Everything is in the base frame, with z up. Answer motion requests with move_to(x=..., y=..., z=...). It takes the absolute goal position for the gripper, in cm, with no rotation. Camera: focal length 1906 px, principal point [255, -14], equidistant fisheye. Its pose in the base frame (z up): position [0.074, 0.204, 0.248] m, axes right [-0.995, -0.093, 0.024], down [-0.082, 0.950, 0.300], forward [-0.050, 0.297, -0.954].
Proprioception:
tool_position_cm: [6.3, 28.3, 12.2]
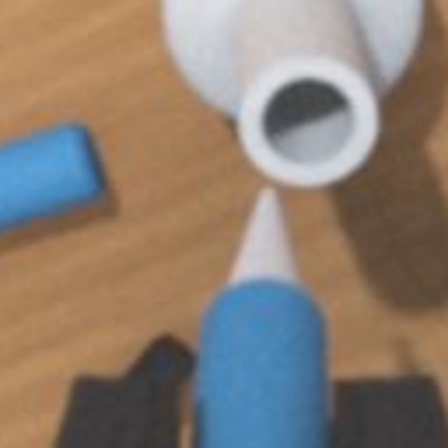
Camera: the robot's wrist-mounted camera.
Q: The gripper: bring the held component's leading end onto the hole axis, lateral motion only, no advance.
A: move_to(x=5.9, y=27.7, z=12.2)
